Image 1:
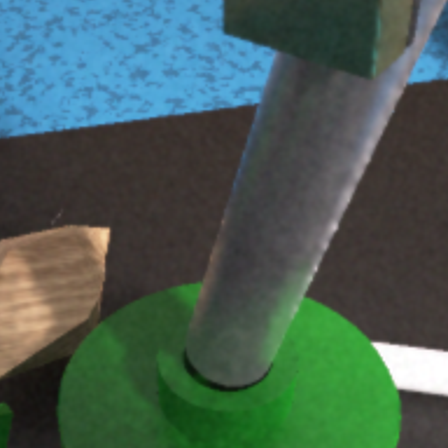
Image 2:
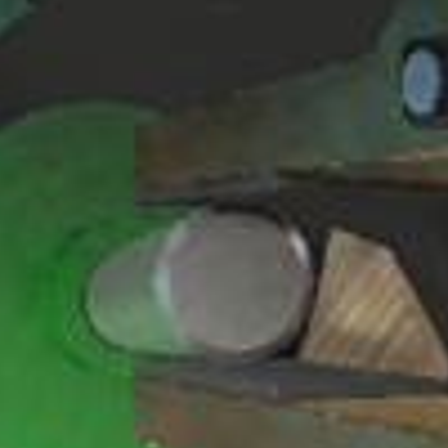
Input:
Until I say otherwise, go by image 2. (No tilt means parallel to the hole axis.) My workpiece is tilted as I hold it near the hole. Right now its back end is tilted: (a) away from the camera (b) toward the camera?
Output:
b

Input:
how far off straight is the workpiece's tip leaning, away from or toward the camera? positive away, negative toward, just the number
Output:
+14°
